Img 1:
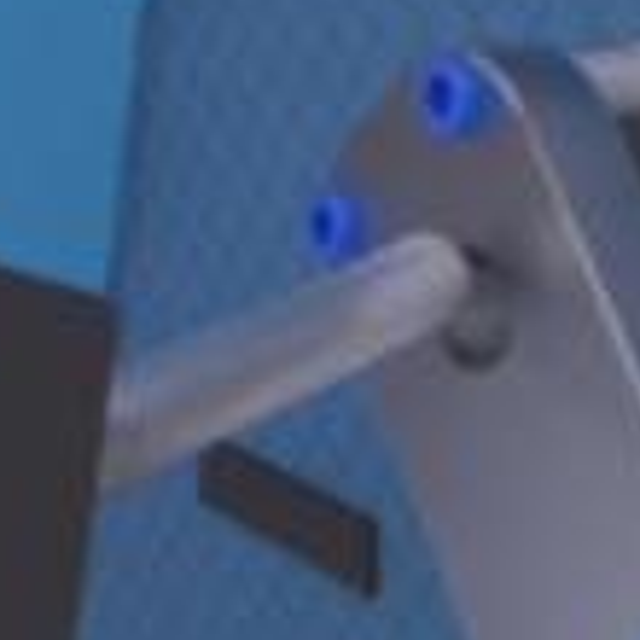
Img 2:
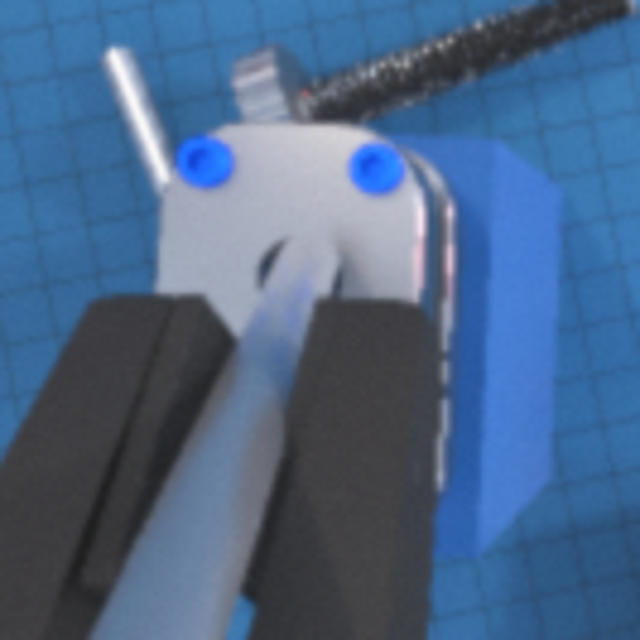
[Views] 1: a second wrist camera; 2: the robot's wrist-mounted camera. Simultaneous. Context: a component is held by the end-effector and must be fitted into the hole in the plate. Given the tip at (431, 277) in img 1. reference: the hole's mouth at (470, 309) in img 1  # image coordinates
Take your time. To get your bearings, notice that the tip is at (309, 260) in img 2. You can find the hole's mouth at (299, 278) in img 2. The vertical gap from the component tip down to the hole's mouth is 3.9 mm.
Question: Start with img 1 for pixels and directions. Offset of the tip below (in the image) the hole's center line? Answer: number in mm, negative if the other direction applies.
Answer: -2.8
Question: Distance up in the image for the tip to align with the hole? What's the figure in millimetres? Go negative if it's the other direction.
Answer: -2.8
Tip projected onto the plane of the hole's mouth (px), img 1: (476, 270)
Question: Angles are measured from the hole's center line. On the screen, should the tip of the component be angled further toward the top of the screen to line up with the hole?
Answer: No
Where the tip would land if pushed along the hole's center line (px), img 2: (320, 261)
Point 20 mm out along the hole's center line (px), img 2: (230, 274)
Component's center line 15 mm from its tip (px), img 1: (301, 341)
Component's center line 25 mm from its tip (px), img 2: (282, 328)
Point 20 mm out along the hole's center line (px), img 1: (225, 353)
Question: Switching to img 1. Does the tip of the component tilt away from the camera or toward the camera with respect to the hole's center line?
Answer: Away
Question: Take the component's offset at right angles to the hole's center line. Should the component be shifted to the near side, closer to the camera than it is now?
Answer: No
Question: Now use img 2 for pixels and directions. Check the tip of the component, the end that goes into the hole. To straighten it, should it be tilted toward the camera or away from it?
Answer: Toward the camera
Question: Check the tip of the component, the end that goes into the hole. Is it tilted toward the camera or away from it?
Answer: Away from it
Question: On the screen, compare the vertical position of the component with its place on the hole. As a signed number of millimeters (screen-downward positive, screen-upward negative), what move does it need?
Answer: +2.2 mm
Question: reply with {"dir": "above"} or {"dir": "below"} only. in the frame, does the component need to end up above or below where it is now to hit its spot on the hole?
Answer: {"dir": "below"}
